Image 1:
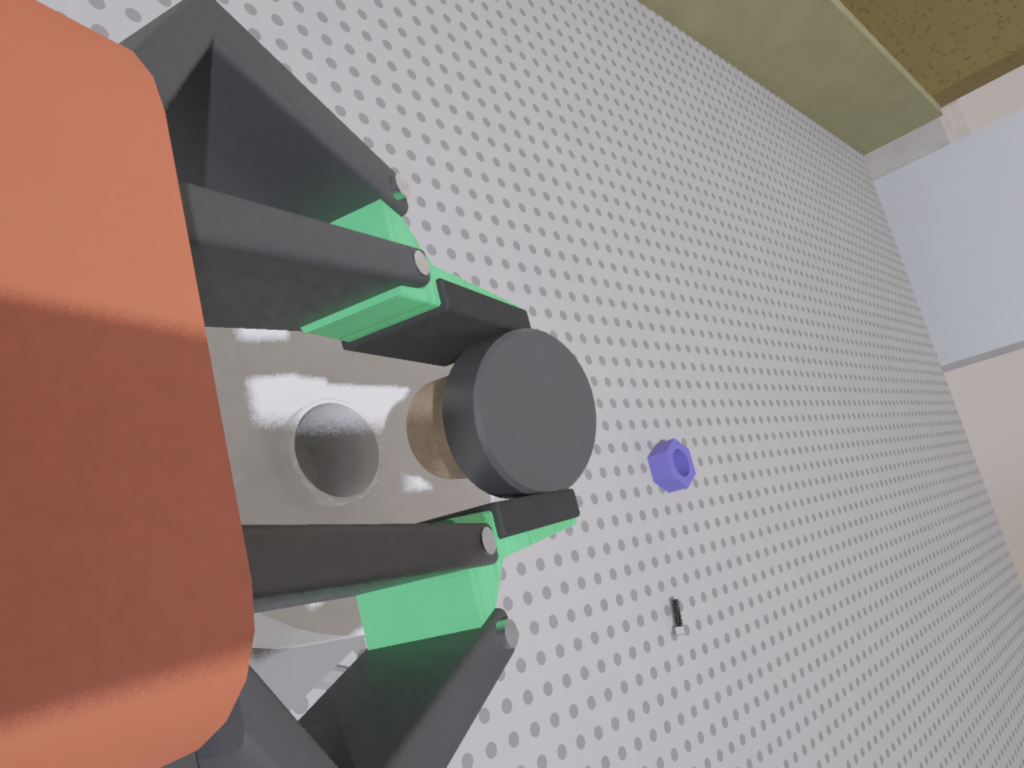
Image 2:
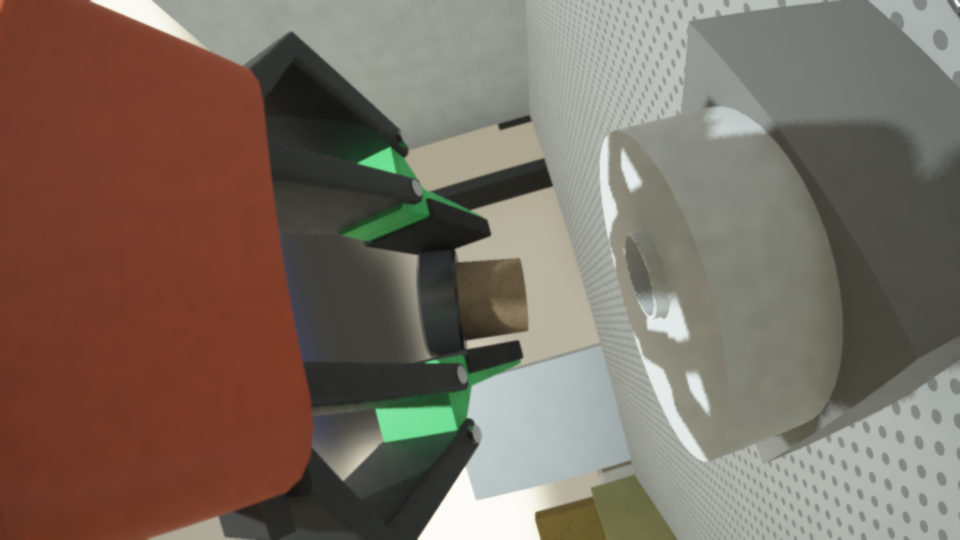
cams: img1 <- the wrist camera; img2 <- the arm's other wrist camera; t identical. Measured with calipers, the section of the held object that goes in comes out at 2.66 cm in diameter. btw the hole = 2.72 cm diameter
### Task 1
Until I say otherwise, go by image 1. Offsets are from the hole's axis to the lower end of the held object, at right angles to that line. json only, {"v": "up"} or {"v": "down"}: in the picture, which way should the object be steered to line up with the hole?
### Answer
{"v": "up"}
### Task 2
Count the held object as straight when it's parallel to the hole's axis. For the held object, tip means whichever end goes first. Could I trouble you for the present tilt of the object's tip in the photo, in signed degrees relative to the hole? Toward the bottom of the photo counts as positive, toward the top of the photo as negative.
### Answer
-7.5°
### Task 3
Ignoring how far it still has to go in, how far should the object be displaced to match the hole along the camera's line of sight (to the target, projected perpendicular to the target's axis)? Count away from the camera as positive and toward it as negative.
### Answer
-4.2 mm
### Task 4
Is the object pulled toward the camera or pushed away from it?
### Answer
pushed
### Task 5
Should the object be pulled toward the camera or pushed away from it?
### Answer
pulled
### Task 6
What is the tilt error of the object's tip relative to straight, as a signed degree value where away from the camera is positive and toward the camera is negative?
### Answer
+7.1°
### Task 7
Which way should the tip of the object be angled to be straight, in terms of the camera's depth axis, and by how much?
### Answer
Toward the camera, 7.1°
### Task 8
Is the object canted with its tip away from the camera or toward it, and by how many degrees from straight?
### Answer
Tip away from the camera, 7.1°
